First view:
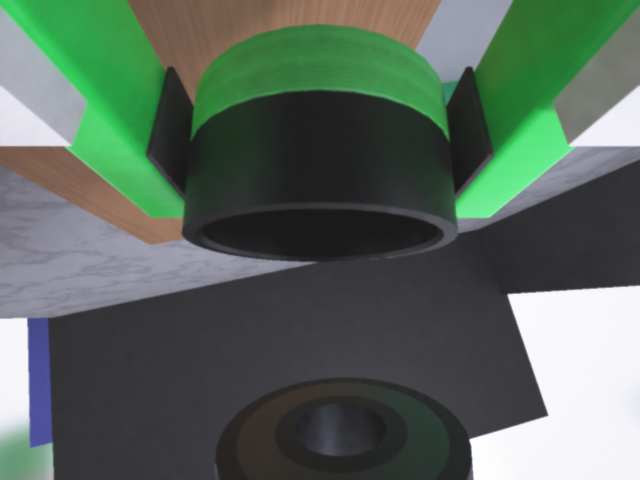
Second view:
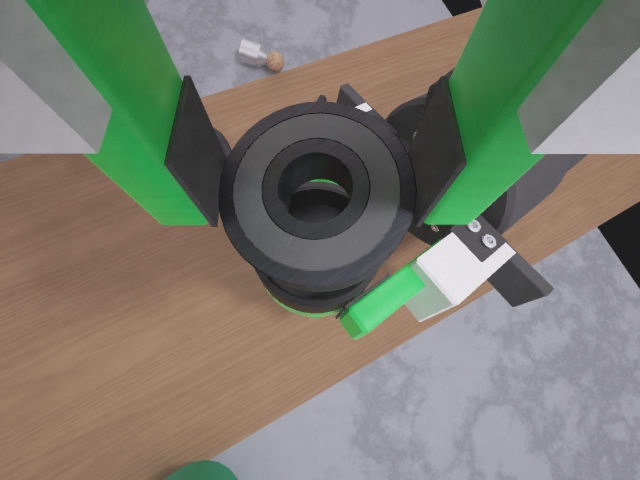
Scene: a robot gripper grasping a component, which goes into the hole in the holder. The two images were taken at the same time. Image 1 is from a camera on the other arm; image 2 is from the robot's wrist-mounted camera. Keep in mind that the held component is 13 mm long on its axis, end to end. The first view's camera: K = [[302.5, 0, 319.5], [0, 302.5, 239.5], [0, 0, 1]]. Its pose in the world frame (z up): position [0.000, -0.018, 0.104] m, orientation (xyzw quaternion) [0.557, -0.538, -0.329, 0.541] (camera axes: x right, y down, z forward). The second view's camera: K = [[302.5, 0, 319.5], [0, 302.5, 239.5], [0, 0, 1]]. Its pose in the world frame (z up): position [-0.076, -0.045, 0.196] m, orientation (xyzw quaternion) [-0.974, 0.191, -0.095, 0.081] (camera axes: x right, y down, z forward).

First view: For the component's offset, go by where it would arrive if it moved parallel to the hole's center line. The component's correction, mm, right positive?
-3.4 mm
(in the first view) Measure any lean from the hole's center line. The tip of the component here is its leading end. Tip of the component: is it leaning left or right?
Left.
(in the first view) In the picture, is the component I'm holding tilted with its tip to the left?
Yes
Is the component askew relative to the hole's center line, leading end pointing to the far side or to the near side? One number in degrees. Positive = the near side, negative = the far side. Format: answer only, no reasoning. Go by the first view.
10
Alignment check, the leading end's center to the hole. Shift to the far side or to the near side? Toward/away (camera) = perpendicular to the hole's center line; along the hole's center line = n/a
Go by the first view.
Near side
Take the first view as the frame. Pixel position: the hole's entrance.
[320, 244]
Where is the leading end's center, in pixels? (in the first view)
[340, 425]
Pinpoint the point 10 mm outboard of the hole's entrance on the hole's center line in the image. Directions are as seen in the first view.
[320, 299]
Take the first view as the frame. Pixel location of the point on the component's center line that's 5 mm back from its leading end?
[342, 455]
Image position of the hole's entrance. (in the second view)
[316, 239]
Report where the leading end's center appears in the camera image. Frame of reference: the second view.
[319, 208]
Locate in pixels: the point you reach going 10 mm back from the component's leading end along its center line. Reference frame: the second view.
[316, 192]
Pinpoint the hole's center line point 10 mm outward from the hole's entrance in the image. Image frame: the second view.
[317, 227]
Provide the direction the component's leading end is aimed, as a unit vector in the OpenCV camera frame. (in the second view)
[0.07, 0.23, 0.97]
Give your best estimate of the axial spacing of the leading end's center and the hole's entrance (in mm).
31.4 mm
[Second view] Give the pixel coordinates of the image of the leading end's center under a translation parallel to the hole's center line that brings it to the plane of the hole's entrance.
[316, 250]
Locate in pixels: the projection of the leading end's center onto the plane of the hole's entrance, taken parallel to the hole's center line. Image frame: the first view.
[338, 247]
